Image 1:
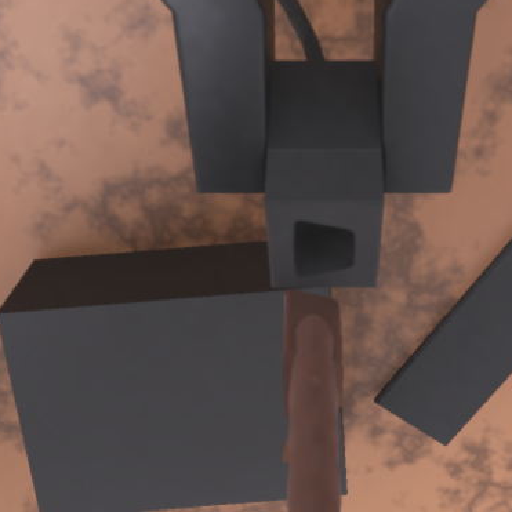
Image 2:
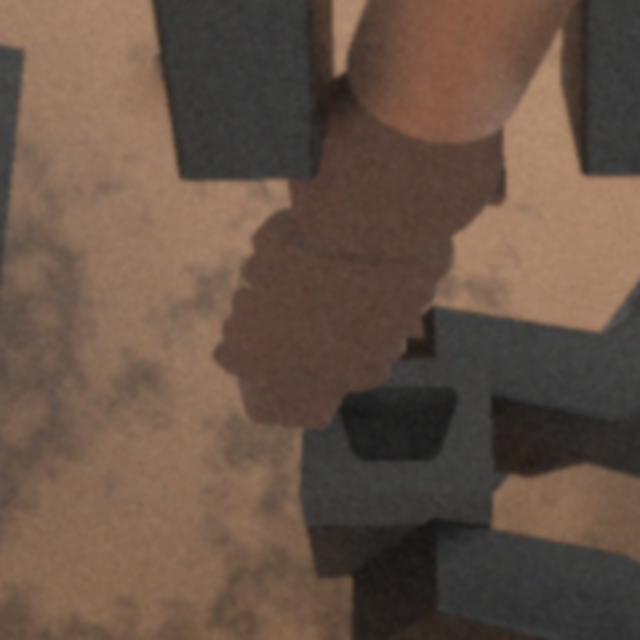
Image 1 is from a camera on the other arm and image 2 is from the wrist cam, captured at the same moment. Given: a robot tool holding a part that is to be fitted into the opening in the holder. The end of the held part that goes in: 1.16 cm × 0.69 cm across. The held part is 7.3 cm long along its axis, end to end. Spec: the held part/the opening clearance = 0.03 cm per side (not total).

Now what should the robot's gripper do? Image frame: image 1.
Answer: Swing the part's back end 15° to the far side, pivoting on its tip. Move the part 1.4 mm right and 10.2 mm to the near side. Then push it straight in.

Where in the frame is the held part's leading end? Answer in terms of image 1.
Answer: (312, 321)

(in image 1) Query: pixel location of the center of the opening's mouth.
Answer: (324, 249)

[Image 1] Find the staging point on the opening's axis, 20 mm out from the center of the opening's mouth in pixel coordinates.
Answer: (324, 414)

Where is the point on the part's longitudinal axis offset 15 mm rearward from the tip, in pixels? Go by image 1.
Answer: (313, 422)

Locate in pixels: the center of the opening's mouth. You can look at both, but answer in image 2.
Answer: (396, 423)

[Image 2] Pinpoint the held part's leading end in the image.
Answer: (288, 393)

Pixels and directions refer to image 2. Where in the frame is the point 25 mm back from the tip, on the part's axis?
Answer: (342, 274)

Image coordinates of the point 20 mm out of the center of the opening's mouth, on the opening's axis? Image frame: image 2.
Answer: (389, 329)

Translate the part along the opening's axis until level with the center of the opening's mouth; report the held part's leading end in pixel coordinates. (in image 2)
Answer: (292, 410)

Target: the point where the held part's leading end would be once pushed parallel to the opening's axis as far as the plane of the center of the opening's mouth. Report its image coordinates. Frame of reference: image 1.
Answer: (313, 293)

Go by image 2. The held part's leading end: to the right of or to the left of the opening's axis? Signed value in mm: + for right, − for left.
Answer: -9.8

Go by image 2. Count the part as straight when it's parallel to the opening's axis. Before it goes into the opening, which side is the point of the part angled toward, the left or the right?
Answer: It's angled toward the left.

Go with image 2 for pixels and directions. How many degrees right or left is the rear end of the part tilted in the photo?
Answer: 15° right.
